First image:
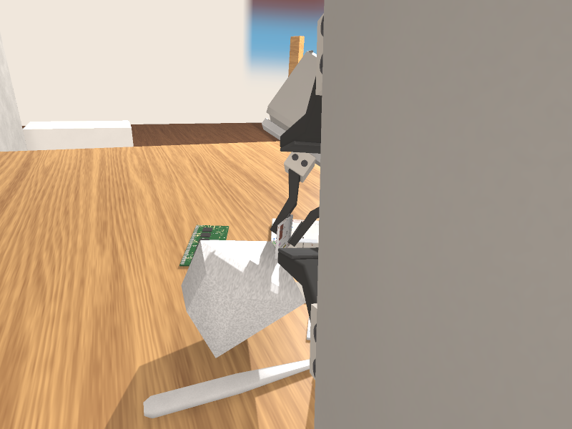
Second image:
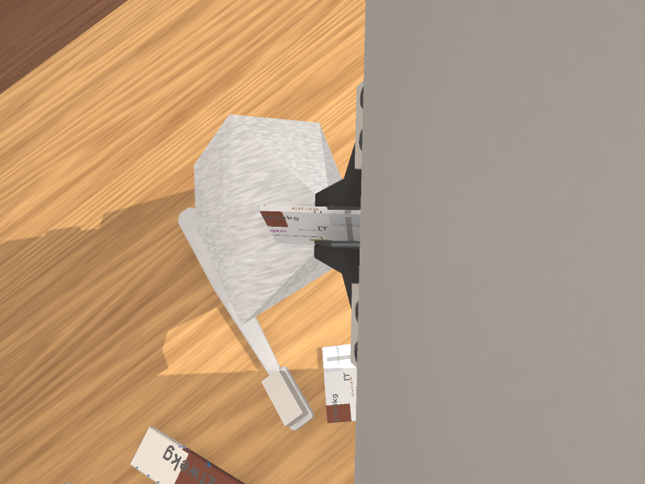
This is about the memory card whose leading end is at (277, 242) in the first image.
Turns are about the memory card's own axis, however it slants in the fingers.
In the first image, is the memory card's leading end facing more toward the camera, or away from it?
Toward
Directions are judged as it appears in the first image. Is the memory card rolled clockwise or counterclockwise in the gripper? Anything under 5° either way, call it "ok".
Counterclockwise
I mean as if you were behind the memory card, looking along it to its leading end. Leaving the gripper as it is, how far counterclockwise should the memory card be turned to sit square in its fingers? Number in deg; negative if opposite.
26
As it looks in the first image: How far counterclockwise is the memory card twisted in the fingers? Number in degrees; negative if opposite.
26
